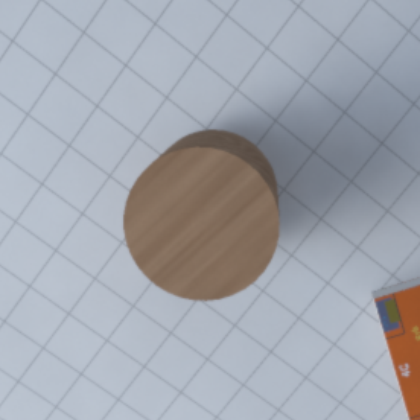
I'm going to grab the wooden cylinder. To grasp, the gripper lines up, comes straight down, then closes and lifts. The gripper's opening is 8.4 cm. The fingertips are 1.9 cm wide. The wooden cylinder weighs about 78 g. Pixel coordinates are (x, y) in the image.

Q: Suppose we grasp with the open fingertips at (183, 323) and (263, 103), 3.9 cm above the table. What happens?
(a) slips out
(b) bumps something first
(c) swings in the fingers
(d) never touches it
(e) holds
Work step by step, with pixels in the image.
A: Way in: clear.
The fingers overlap it by 2.6 cm from their tips.
Width at the pads: 5.0 cm
Once gripped, the pads press on it head-on.
Weight: about 78 g
Center of mass: (208, 208), 0.6 cm horizontally from the middle of where it's gripped
The pads can hold that.
Answer: e
